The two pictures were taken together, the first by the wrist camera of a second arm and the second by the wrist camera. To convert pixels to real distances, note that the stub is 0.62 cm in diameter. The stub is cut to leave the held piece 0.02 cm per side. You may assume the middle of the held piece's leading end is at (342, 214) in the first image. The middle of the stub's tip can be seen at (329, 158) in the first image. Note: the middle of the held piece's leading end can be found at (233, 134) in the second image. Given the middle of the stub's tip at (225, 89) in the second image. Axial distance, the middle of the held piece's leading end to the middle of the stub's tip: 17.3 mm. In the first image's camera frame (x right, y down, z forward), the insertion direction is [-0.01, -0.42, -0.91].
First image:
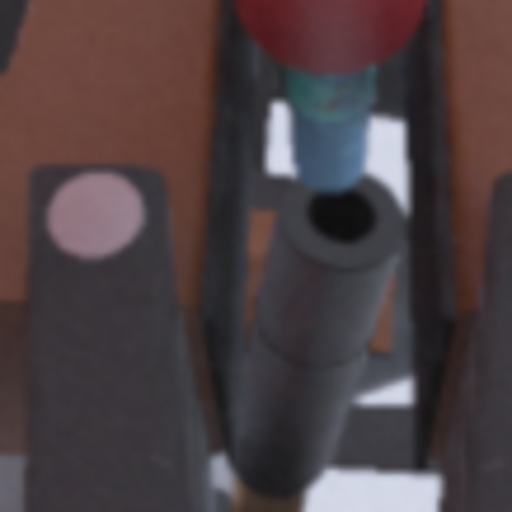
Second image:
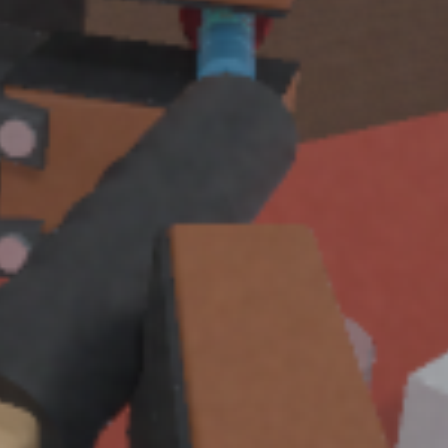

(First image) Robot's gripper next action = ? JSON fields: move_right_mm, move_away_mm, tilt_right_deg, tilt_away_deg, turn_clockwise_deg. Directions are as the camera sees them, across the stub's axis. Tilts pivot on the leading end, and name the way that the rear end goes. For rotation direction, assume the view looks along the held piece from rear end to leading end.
{"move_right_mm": -1.2, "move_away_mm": -0.7, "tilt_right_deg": 8, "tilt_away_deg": 19, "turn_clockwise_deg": 0}
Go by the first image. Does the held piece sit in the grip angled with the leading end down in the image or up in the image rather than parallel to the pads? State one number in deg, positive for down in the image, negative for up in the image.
-28
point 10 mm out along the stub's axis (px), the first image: (328, 196)
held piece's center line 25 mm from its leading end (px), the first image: (304, 353)
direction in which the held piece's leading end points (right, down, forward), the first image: [0.14, -0.68, -0.72]
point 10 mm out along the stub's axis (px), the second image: (224, 120)
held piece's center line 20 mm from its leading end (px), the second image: (148, 239)
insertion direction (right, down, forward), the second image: [0.16, -0.50, 0.85]
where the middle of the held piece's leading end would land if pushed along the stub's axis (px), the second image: (233, 78)
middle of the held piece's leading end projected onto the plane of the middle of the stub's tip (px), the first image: (344, 150)
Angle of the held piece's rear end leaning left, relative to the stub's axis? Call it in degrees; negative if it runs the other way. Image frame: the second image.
20
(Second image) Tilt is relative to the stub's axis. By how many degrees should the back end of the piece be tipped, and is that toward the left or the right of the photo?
20°, toward the right.
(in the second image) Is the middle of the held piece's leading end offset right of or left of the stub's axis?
right
